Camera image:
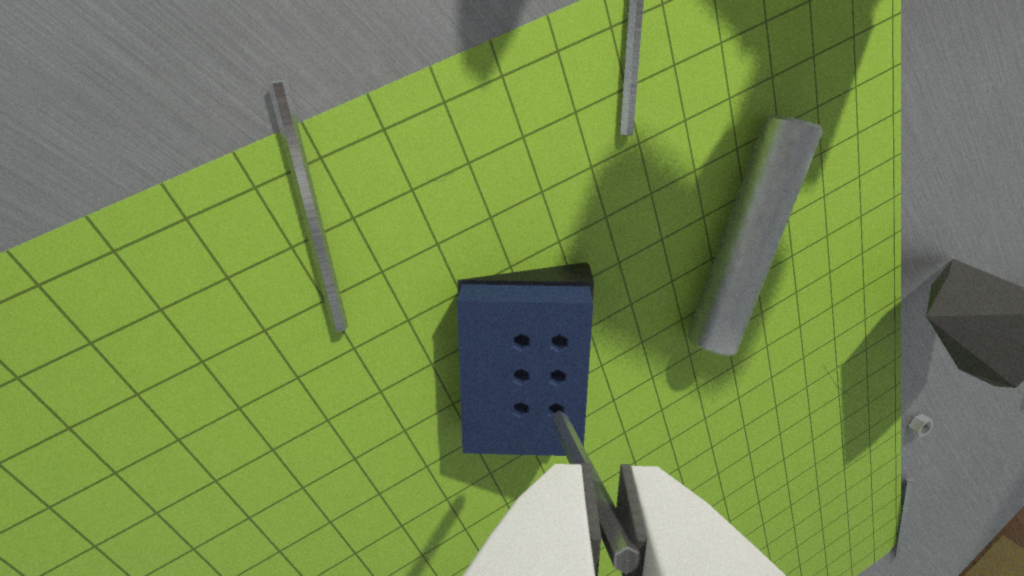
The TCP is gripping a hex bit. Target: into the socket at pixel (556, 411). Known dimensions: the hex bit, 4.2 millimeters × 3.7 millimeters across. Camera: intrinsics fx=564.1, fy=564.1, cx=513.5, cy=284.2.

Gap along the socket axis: 18.2 mm
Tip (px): [559, 418]
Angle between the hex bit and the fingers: 18.7°

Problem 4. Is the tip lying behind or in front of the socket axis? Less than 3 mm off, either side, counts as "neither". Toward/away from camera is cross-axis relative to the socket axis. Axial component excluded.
In front
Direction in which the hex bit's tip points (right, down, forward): [-0.07, -0.08, 0.99]
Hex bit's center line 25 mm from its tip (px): [577, 456]

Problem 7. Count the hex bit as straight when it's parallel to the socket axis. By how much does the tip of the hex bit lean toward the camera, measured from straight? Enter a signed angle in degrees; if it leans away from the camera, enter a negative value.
-17.2°

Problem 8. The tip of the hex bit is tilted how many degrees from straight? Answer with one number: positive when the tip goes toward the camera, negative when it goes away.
-17.2°
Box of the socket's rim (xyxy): [549, 404, 563, 417]
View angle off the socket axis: 35.2°
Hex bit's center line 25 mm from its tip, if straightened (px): [564, 489]
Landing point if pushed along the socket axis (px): [556, 379]
